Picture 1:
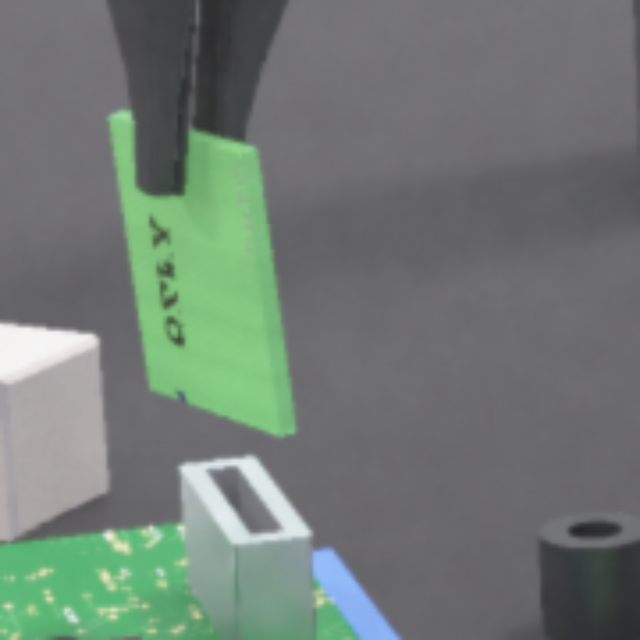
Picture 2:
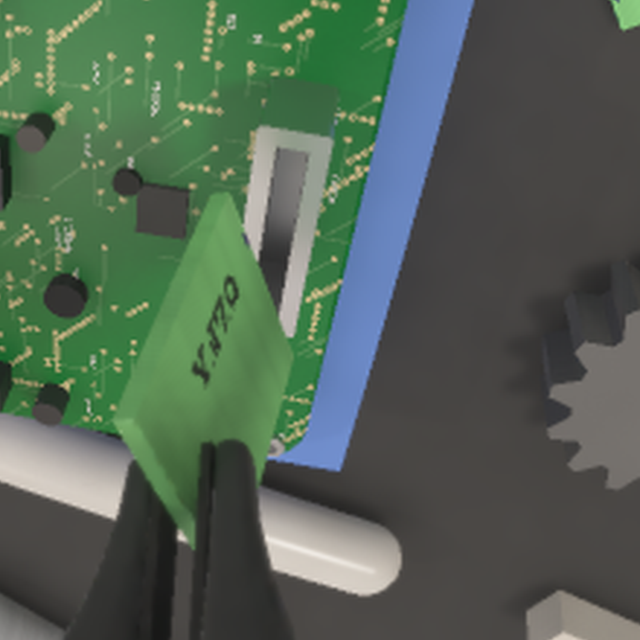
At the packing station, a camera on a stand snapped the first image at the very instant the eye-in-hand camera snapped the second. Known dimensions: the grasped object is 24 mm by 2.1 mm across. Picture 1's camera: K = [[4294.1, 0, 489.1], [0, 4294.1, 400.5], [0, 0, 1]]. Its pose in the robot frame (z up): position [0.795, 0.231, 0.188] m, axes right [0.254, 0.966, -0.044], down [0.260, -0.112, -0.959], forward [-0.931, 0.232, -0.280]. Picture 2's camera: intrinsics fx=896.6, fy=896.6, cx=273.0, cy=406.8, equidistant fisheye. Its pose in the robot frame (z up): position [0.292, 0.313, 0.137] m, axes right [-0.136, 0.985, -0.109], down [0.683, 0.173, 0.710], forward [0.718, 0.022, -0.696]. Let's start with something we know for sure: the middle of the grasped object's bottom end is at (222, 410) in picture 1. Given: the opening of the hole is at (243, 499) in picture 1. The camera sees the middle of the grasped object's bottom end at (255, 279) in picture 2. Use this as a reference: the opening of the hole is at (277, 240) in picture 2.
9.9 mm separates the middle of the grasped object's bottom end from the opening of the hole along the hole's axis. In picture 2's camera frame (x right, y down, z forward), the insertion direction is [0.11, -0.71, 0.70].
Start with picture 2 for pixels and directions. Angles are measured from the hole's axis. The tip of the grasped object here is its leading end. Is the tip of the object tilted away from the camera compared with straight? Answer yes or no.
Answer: no

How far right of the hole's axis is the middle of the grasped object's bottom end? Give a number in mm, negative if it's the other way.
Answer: -1.6

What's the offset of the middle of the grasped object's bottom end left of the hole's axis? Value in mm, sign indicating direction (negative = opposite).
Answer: 1.6

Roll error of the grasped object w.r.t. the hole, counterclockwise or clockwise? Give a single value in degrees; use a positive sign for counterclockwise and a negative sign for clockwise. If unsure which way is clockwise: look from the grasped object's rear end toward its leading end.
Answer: 25

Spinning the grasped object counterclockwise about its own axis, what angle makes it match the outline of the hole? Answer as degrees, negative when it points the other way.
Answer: -25

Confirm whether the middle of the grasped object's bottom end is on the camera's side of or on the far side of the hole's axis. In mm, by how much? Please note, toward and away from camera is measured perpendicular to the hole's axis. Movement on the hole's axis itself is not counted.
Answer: camera's side, 1.2 mm

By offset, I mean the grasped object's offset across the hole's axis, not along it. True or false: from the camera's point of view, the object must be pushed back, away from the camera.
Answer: True
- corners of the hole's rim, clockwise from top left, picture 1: (203, 469), (237, 465), (285, 531), (250, 535)
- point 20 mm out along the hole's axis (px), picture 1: (232, 322)
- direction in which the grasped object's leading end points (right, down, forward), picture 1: [0.11, 0.93, 0.36]
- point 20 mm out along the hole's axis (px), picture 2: (256, 349)
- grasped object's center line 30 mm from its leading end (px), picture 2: (183, 493)
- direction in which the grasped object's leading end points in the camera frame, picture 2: [0.20, -0.74, 0.65]
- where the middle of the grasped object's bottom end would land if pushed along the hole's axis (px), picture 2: (266, 230)
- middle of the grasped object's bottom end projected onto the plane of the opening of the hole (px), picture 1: (227, 497)

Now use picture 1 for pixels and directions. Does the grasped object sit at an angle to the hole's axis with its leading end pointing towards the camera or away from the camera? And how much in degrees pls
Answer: away, 5°

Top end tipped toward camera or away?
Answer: toward

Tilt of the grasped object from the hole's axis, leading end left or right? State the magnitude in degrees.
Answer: right, 4°

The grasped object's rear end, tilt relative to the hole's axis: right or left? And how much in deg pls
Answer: left, 4°
